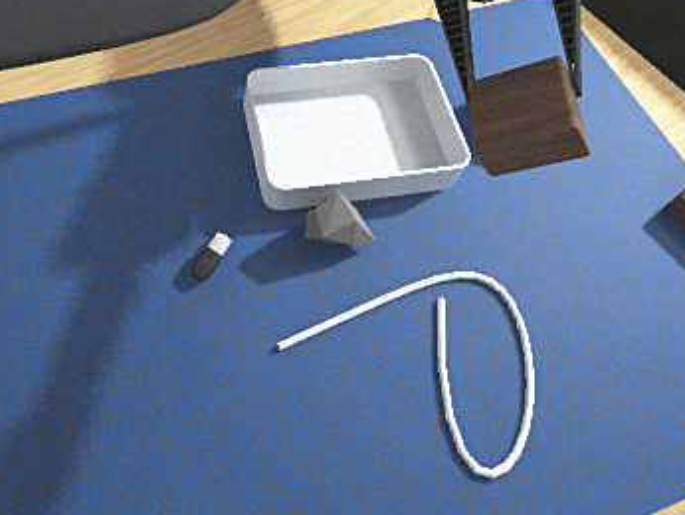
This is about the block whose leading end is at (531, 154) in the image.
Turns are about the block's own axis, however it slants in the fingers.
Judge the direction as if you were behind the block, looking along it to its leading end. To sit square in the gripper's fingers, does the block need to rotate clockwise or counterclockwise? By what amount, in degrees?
counterclockwise, 4°
